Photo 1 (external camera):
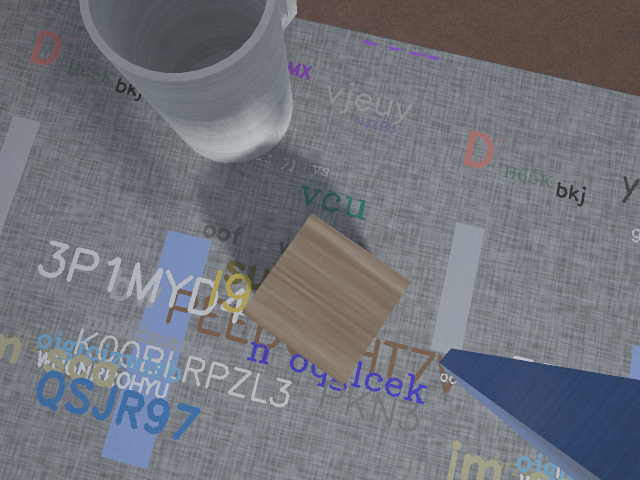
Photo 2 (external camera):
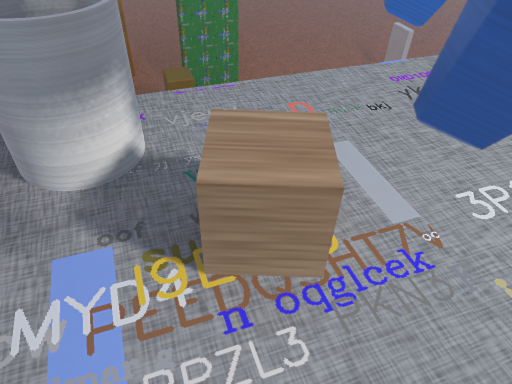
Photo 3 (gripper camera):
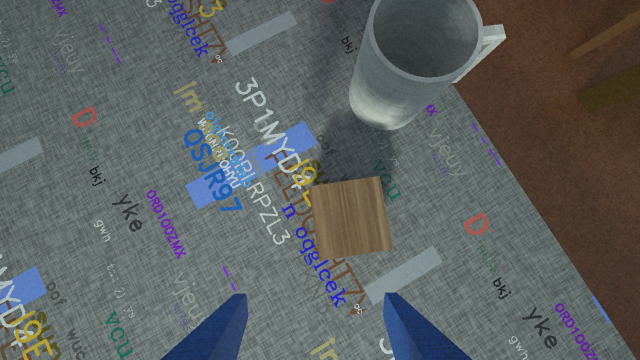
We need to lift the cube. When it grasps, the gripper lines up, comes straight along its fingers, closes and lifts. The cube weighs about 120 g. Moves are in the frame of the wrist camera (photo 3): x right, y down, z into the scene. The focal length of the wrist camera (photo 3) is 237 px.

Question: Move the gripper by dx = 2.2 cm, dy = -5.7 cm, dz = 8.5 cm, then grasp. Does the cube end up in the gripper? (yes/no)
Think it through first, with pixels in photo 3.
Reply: Open fingertips: [301, 191] and [382, 191]
Their height above the table: 3.5 cm
Way in: clear.
The fingers overlap it by 2.8 cm from their tips.
Width at the pads: 6.1 cm
Once gripped, the pads press on it about 5° from head-on.
Weight: about 120 g
Center of mass: [345, 216]
The pads can hold that.
Answer: yes

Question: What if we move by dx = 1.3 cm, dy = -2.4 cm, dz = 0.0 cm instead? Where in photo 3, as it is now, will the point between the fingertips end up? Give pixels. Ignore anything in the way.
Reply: [339, 260]

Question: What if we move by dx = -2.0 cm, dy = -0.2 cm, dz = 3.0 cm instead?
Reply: [286, 277]

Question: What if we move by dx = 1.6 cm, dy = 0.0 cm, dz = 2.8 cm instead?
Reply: [340, 281]

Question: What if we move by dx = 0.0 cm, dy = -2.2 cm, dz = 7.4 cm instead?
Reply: [317, 233]

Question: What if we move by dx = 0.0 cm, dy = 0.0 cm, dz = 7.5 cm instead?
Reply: [317, 258]

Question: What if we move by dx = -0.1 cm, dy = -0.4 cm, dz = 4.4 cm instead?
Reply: [315, 267]

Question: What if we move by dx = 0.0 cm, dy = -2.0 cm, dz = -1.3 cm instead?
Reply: [315, 277]

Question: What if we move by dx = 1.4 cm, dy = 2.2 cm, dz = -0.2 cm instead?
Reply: [341, 347]
